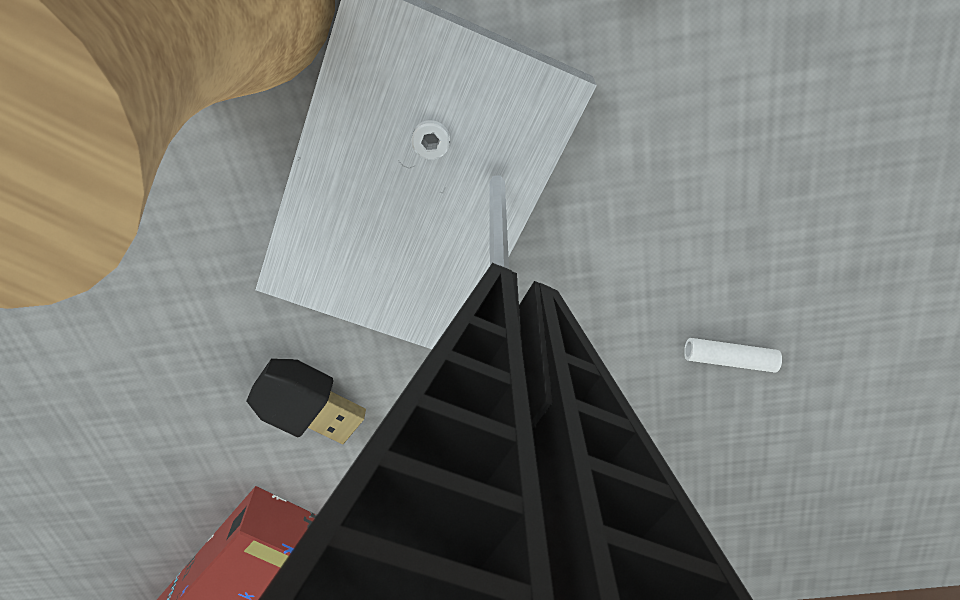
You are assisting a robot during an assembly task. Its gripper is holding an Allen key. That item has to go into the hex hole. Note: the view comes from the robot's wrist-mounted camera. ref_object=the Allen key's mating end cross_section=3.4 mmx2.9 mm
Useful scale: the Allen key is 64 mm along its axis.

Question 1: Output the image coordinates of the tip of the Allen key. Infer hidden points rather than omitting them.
(497, 181)
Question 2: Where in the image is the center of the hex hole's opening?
(430, 142)
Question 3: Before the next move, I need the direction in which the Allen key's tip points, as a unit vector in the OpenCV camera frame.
[0.01, -0.55, 0.83]
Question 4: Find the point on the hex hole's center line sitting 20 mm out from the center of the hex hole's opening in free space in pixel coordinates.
(423, 181)
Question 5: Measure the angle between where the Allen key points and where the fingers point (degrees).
0
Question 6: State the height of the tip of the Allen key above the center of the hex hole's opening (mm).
0
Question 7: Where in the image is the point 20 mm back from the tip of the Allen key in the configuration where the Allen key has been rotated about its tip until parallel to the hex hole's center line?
(498, 224)
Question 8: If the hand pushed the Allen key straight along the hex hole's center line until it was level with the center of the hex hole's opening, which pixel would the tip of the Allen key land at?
(497, 181)
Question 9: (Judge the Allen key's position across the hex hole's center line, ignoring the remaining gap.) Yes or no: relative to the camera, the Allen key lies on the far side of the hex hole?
Yes
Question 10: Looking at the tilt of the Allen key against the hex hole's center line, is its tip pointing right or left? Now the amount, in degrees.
0°
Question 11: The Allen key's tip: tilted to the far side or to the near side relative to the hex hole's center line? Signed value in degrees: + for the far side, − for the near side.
0
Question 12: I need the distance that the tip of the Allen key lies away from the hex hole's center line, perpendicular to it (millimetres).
17
